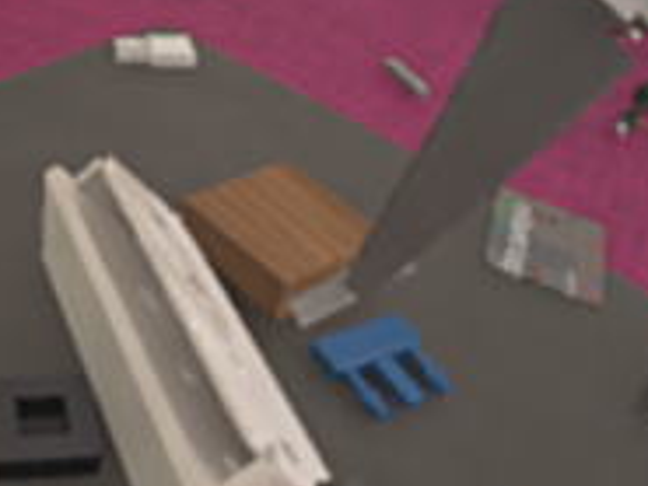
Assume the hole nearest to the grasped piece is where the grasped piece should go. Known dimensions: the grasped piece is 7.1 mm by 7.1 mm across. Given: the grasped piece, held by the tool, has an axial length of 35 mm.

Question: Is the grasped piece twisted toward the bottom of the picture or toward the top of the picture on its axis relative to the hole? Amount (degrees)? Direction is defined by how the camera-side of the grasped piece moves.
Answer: Unclear from this view: somewhere between 66° up and 4° up. I'd look again from closer, or from another side.

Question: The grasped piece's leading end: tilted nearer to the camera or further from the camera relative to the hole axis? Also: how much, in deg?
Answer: Can't tell exactly from this view: probably between 26° nearer and 7° further. I'd look again from closer, or from another side.

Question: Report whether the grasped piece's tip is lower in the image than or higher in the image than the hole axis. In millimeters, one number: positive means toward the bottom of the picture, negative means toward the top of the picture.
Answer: -1

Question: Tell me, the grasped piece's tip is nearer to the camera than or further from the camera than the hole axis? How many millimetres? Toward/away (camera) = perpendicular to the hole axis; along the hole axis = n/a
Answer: Unclear from this view: probably between 15 mm nearer and 6 mm further. I'd look again from closer, or from another side.
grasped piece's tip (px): (295, 314)
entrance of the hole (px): (239, 361)
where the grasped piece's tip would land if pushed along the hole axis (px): (235, 361)
